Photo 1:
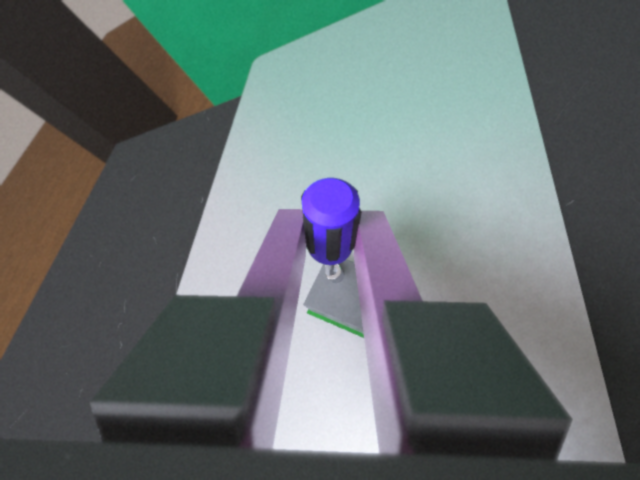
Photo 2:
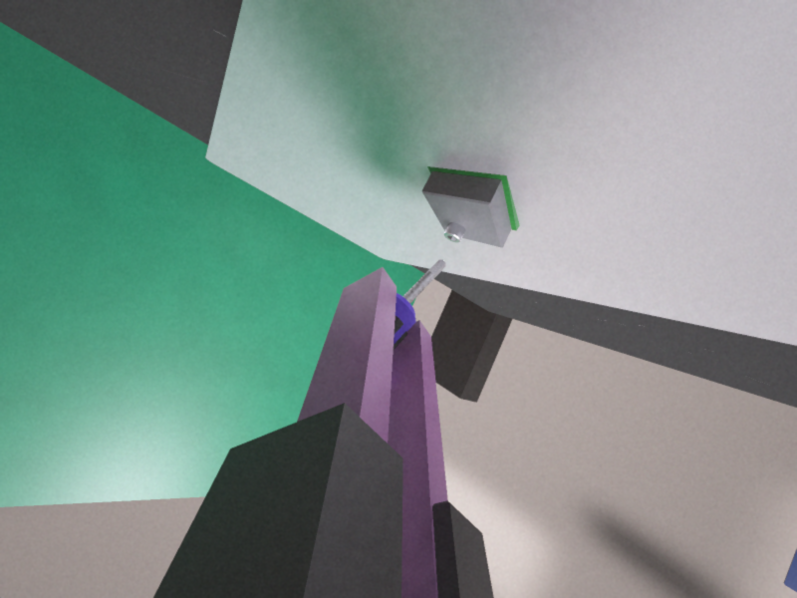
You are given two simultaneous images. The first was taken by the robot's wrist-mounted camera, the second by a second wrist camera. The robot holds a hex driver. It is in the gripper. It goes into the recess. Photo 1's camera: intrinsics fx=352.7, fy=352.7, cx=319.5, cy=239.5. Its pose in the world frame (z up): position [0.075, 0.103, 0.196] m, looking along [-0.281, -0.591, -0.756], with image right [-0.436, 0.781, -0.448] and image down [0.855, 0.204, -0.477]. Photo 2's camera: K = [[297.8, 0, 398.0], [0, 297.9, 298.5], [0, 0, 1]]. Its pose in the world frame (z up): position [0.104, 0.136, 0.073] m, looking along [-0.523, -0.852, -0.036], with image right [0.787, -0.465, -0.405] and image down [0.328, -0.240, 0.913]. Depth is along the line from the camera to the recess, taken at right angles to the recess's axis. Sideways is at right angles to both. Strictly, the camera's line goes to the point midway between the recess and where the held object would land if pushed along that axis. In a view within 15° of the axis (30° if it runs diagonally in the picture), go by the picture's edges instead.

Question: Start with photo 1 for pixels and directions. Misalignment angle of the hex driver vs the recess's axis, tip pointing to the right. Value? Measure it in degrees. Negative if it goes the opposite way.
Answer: -15
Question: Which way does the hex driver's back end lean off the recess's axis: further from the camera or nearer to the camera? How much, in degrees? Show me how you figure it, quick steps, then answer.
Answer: Tip at (329, 271)
50 mm back along its center line: (330, 227)
If it were straight, that would be at (288, 227)
The difference has a component of 23.6 px nearer to the camera
At about 1.83 px/mm, that's 23.6 / 1.83 = 12.9 mm
Its back end leans asin(12.9 / 50) = 15° that way, so its tip points further from the camera
Answer: Nearer, 15 deg
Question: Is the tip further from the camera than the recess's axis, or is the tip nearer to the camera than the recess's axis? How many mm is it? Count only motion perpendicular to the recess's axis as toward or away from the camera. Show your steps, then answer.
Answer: Photo 1: tip at (329, 271), recess at (332, 271)
Photo 2: tip at (442, 262), recess at (451, 238)
Let g be the gap along the axis, d the offset away from photo 1's camera, and s the offset to the right in photo 1
s ≈ -1.8 mm
In photo 1 it looks 0.9 mm out along the axis: 0.52 g + 0.86 d + 0.01 s = 0.9
In photo 2 it looks 13.1 mm out along the axis: 0.93 g + 0.36 d + 0.02 s = 13.1
Solving: g = 17.9 mm, d = -9.8 mm
Answer: Nearer, 9.8 mm
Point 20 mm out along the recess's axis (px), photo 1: (320, 257)
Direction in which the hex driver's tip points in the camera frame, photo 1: [0.02, 0.45, 0.89]
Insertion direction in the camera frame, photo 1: [0.38, 0.46, 0.80]
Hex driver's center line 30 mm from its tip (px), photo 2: (405, 301)
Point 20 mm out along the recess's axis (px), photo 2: (436, 269)
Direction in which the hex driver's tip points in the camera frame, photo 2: [0.66, -0.68, 0.33]
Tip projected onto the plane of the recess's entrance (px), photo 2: (457, 233)
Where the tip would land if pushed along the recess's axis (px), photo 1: (340, 283)
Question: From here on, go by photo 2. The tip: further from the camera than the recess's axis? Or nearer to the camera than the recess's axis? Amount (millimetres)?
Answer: Nearer, 9.7 mm
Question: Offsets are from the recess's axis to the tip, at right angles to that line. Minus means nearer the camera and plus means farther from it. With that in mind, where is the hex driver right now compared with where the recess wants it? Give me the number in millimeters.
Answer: -9.7 mm
